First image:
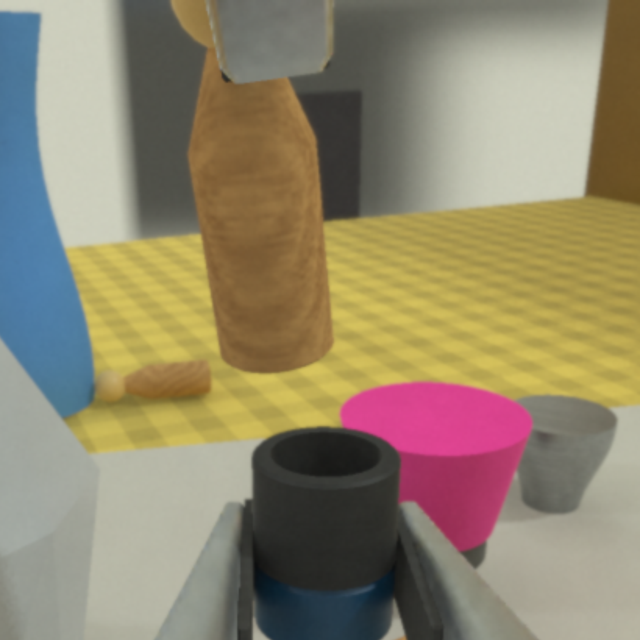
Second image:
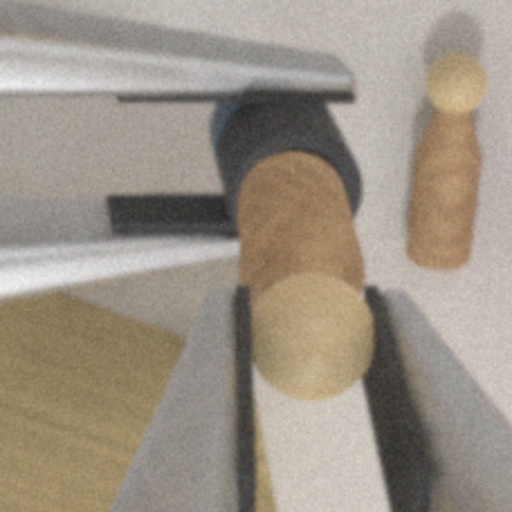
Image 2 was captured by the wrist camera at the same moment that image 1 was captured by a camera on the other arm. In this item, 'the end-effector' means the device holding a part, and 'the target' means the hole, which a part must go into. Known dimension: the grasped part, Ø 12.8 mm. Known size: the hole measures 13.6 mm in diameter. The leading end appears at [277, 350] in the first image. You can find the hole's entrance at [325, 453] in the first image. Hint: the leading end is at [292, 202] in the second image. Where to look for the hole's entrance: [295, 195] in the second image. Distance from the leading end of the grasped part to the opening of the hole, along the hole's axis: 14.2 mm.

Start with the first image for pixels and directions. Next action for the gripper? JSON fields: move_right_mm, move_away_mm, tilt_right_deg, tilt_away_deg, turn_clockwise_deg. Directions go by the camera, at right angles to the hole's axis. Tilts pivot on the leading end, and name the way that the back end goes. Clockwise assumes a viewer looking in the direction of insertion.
{"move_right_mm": 5.7, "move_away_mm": 3.6, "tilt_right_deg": 6, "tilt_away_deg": 8, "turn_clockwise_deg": 0}
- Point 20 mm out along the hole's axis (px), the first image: [328, 291]
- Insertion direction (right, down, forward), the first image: [0.01, 0.93, 0.37]
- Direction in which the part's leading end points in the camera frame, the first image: [0.12, 0.87, 0.48]
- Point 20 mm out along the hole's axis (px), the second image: [324, 269]
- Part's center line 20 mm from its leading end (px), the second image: [301, 266]
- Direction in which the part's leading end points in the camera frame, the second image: [-0.01, -0.31, 0.95]
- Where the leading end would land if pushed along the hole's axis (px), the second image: [274, 154]
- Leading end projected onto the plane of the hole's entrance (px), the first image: [277, 465]
